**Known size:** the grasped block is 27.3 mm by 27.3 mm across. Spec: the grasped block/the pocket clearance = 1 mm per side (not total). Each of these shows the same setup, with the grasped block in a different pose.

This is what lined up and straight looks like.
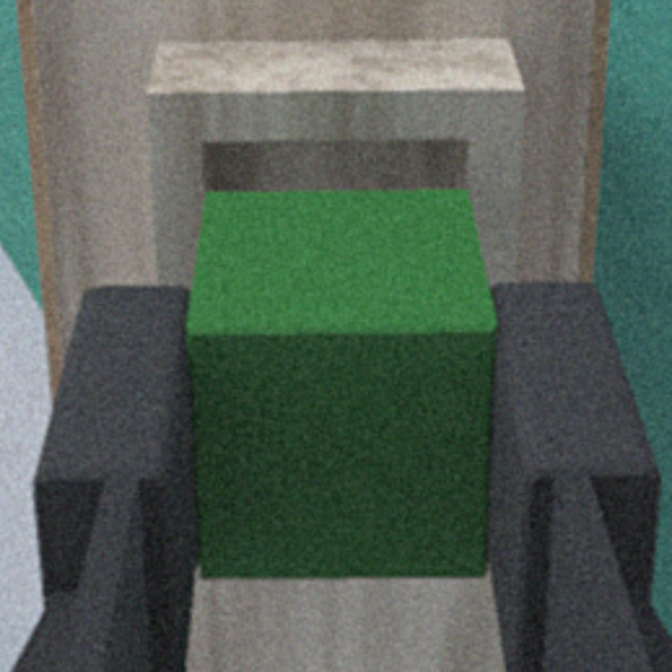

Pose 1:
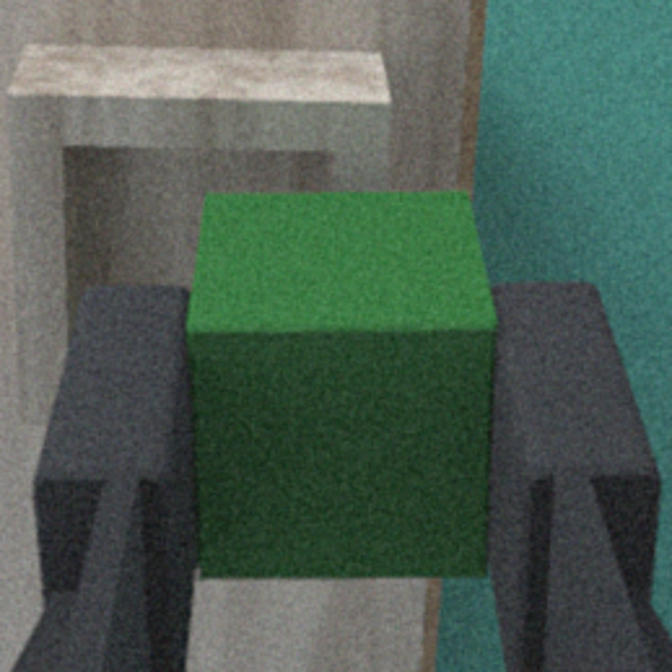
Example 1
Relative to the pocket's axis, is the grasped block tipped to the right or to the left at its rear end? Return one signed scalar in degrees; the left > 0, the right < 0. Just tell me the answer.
+1
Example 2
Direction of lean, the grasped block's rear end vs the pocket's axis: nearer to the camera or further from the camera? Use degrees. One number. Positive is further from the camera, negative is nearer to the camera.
0
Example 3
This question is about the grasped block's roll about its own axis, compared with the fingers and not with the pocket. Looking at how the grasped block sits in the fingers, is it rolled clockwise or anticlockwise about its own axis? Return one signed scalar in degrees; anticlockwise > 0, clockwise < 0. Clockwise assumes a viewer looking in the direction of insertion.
0
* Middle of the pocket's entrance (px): (197, 270)
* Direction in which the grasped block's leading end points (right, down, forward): [0.00, -0.39, 0.92]
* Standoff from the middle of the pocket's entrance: 0.0076 m

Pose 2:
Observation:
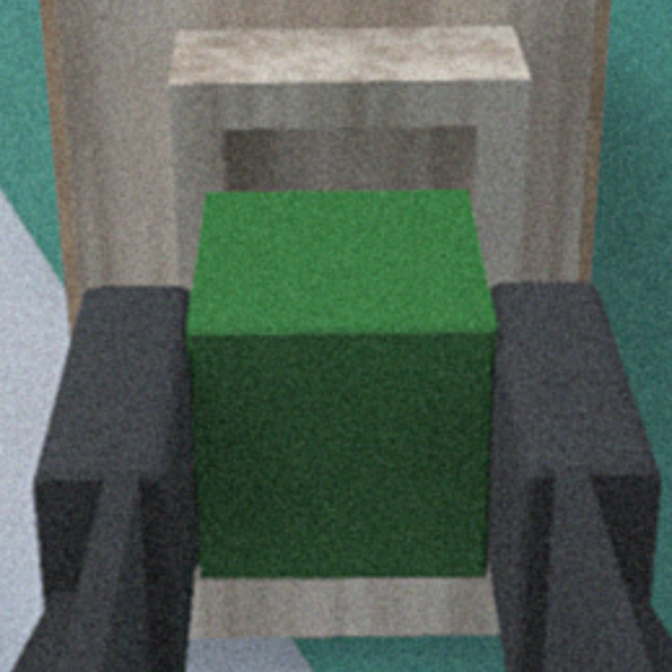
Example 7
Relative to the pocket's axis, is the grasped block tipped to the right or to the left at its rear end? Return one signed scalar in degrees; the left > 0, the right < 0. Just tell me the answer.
+1
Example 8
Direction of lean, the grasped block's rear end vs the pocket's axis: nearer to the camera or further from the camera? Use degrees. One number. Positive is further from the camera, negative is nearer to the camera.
-3
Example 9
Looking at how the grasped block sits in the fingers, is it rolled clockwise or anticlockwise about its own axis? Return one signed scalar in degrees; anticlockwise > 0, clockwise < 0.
0
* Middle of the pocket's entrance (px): (349, 240)
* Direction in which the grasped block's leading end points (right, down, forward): [0.01, -0.41, 0.91]
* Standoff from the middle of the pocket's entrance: 0.0192 m

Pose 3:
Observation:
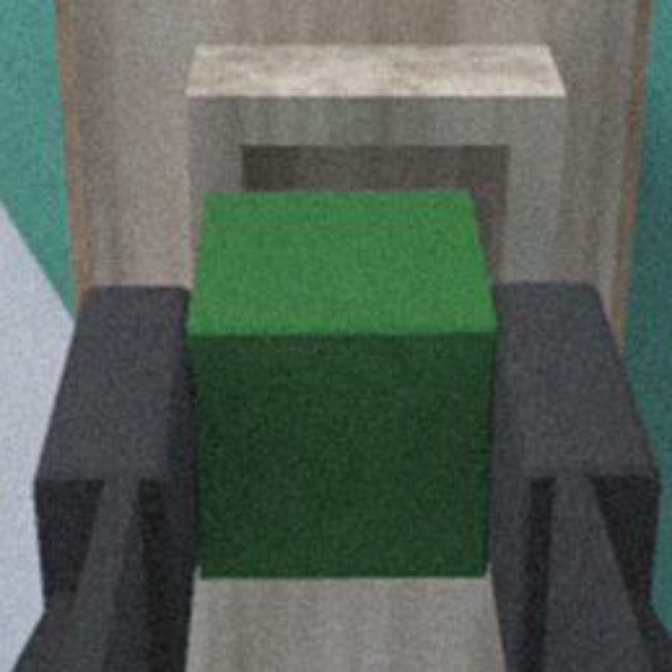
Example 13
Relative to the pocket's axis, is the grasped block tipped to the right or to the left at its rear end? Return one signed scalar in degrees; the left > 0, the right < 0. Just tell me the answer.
0
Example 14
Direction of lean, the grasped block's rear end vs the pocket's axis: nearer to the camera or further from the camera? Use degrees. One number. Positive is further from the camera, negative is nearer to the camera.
0
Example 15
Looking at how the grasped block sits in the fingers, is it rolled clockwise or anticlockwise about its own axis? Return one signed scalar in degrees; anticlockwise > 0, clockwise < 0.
0
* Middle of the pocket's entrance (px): (373, 265)
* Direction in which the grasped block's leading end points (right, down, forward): [0.01, -0.41, 0.91]
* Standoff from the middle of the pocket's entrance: 0.0095 m

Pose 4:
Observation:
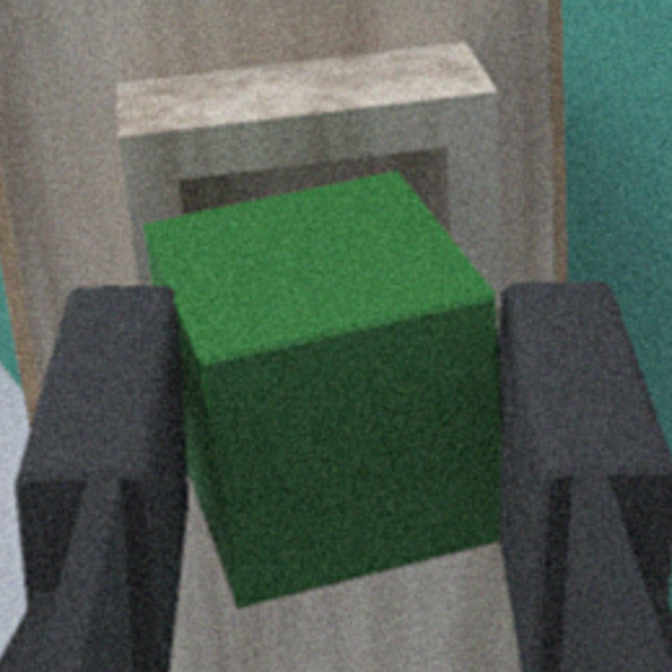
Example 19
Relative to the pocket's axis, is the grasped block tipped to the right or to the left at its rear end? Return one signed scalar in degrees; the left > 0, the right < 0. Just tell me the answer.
-8
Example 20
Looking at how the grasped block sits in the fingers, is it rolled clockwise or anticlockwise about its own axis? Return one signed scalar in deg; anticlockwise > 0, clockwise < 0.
+5
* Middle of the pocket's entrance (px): (323, 282)
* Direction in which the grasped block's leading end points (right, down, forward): [-0.25, -0.38, 0.89]
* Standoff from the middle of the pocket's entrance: 0.0078 m

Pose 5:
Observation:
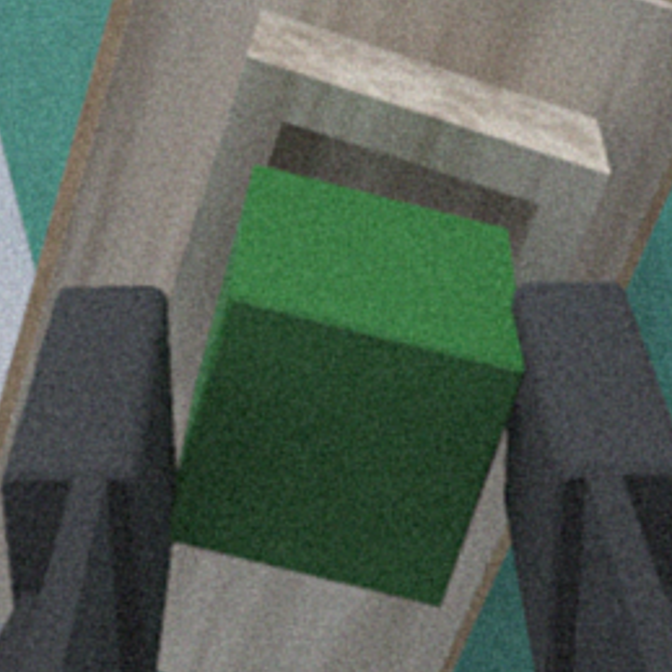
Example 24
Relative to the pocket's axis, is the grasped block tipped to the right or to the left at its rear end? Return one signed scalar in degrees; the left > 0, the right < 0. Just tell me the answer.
-1
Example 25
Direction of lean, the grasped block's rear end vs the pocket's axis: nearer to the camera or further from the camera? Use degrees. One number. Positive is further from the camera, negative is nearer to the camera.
0
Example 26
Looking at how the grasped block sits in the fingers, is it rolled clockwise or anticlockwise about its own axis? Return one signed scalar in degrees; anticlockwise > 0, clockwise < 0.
-15
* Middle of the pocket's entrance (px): (368, 277)
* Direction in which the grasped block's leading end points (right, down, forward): [0.05, -0.40, 0.92]
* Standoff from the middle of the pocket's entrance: 0.0073 m

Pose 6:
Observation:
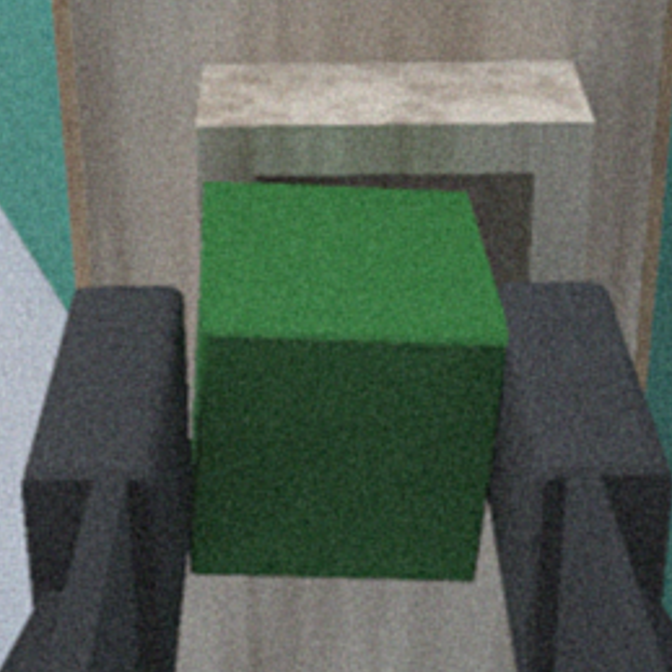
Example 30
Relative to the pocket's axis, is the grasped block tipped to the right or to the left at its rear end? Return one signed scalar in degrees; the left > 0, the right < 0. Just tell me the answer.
-3
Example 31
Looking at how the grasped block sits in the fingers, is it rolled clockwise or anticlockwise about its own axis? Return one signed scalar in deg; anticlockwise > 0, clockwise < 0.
-5
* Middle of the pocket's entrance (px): (392, 296)
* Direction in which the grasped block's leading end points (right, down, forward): [-0.05, -0.44, 0.90]
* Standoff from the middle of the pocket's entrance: 0.0013 m

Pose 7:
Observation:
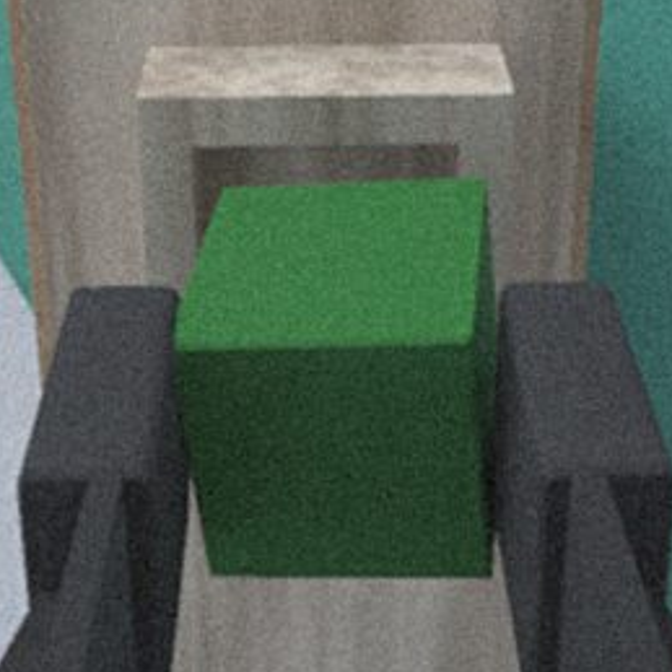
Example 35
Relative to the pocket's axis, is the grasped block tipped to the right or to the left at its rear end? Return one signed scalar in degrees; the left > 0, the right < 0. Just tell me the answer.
+8
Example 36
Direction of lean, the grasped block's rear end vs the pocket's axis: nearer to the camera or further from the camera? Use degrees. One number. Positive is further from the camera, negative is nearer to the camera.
+4
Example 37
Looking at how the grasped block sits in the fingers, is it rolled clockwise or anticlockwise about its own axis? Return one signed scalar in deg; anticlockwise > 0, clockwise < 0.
+6
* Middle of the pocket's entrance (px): (326, 264)
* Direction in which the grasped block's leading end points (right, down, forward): [0.14, -0.48, 0.87]
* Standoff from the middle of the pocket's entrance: 0.0105 m
